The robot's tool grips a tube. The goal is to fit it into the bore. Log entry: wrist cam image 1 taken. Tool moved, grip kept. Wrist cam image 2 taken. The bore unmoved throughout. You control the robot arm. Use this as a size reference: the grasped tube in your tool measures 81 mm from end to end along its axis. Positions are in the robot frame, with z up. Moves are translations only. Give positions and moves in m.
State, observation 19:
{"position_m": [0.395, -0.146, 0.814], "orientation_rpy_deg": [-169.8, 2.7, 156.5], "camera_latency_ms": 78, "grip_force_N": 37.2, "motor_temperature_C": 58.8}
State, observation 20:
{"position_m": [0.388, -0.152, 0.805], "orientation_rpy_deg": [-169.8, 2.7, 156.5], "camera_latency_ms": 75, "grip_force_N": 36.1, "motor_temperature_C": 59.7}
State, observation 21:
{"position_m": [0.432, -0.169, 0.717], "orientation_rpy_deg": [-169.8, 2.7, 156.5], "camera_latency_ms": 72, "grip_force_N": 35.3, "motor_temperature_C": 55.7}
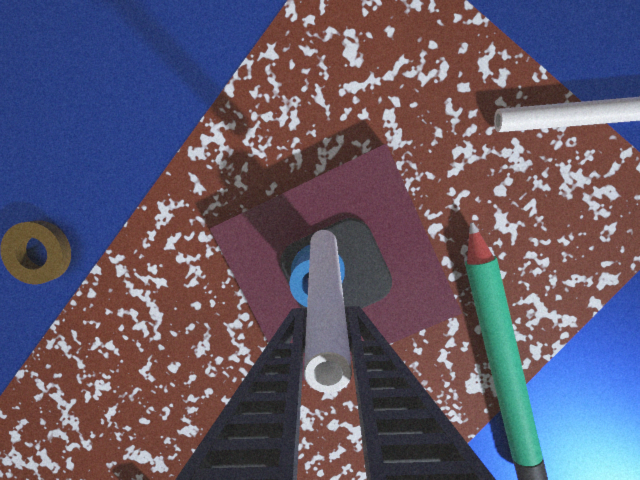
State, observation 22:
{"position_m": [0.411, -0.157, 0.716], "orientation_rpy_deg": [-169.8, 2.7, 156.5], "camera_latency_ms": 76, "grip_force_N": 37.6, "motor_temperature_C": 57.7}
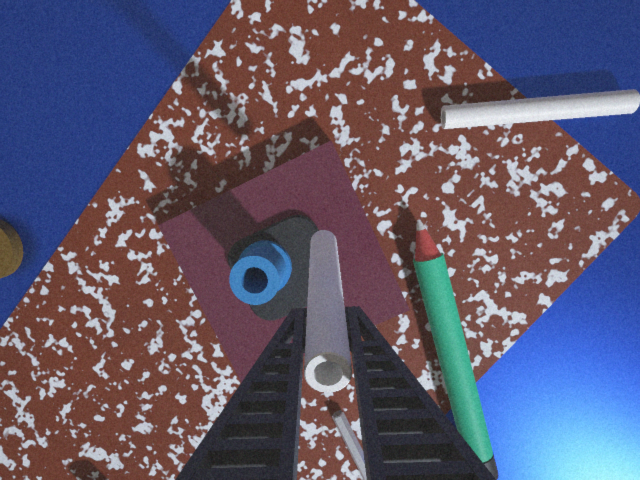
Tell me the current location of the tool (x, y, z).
[0.411, -0.157, 0.716]
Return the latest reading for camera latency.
76 ms
